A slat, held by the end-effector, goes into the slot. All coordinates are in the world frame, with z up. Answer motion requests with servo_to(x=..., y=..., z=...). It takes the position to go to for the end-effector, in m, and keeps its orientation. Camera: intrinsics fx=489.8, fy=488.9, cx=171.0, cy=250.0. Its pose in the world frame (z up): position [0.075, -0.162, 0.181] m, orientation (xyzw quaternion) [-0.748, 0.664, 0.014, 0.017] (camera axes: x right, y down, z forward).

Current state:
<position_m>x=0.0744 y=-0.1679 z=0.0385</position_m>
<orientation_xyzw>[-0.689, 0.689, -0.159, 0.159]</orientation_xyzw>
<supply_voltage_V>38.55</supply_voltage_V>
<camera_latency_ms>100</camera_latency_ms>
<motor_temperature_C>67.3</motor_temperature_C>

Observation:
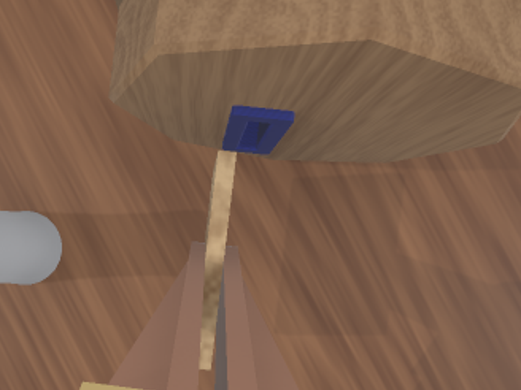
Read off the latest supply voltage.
38.55 V
